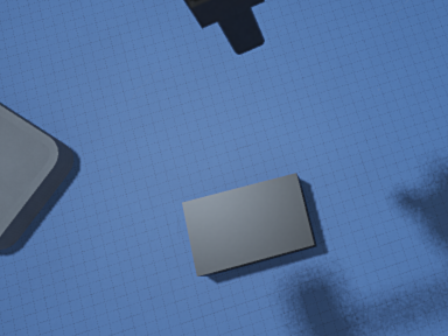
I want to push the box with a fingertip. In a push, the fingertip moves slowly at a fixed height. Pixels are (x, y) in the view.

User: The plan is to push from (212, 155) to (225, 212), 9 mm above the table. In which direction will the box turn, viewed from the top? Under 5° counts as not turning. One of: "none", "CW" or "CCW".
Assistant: CCW
